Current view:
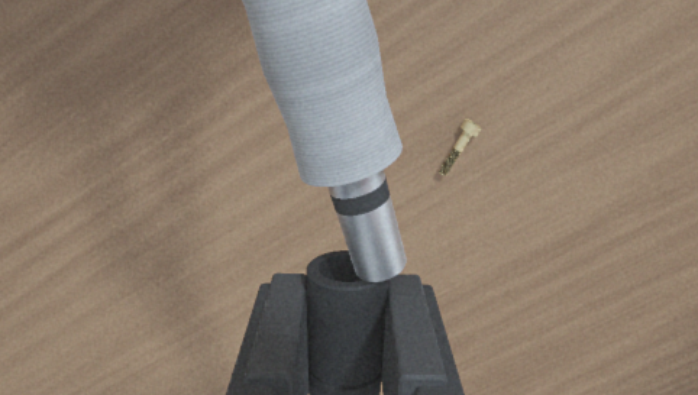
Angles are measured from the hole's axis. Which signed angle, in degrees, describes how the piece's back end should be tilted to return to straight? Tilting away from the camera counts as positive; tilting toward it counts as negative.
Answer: +6°
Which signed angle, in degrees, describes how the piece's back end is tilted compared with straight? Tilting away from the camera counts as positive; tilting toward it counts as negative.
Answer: -6°
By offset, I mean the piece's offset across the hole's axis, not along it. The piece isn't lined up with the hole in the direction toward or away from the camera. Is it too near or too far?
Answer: Too near
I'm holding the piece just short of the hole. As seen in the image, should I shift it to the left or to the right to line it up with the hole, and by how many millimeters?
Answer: To the left, 6 mm
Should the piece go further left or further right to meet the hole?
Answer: left
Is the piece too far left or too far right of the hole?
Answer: right
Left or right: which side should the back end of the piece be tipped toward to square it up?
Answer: Right
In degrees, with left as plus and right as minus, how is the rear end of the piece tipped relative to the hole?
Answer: +17°
